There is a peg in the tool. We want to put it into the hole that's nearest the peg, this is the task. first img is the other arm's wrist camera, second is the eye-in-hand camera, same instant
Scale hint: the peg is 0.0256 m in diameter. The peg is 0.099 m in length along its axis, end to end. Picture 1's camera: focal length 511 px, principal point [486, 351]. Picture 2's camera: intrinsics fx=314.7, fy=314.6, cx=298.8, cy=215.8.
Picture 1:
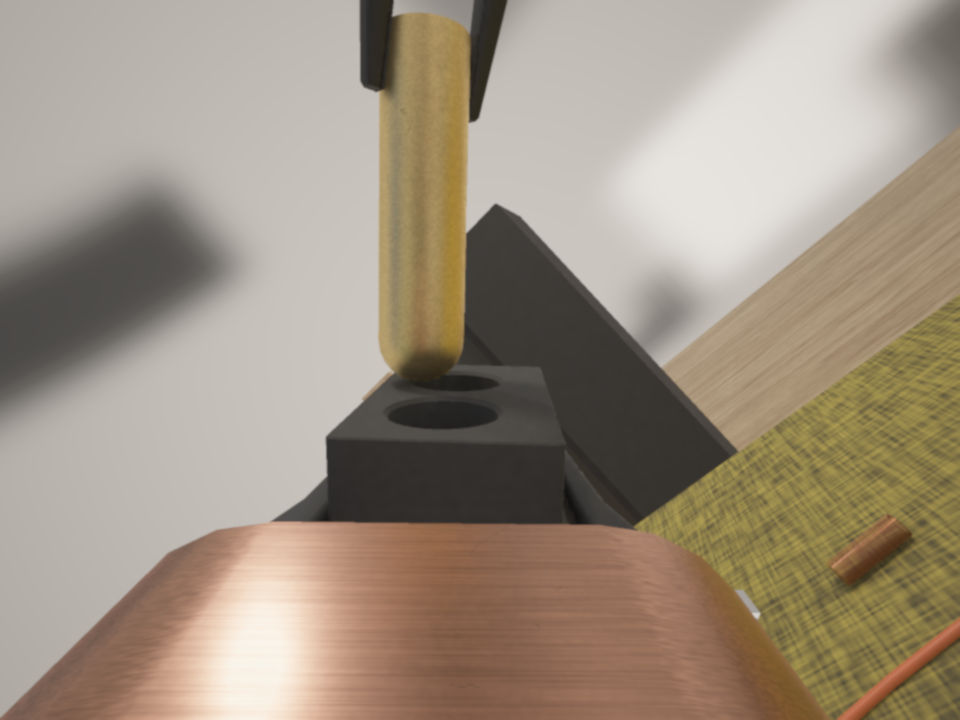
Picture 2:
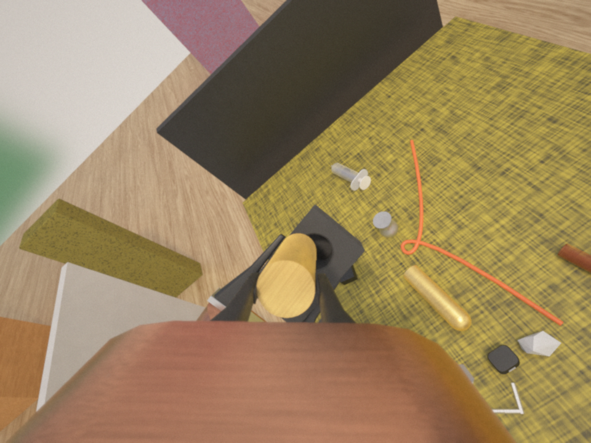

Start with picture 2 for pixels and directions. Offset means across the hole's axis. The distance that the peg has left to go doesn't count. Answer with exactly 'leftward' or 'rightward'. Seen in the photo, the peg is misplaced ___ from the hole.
leftward
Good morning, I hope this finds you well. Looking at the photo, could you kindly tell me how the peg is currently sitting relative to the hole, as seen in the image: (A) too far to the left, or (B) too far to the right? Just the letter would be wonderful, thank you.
A
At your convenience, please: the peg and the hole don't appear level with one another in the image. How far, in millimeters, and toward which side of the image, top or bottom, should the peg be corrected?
Toward the bottom, 3.2 mm
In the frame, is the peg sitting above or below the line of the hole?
Above
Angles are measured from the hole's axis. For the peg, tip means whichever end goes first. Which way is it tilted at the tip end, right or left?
left
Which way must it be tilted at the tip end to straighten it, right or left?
right
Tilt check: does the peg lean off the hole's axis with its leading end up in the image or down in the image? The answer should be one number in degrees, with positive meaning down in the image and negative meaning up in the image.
2
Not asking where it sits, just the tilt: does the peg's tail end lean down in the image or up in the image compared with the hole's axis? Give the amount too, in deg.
2 degrees up
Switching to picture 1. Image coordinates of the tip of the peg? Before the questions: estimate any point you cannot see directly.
[420, 380]
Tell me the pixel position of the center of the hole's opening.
[457, 380]
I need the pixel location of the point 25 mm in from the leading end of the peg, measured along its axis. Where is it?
[421, 298]
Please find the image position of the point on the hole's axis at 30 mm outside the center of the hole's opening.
[457, 284]
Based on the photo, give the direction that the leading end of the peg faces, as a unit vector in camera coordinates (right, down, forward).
[-0.03, 0.99, 0.12]
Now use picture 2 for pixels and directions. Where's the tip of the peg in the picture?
[299, 248]
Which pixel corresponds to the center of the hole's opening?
[314, 252]
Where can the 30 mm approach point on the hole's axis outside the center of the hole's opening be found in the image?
[312, 262]
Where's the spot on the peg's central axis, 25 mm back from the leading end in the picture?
[297, 254]
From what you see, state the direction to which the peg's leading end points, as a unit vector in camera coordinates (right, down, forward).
[0.06, -0.08, 0.99]
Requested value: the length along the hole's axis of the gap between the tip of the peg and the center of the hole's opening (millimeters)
0.6
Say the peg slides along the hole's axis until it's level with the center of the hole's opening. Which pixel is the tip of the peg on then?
[299, 247]
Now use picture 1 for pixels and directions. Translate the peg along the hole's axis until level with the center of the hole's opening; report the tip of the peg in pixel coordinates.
[420, 382]
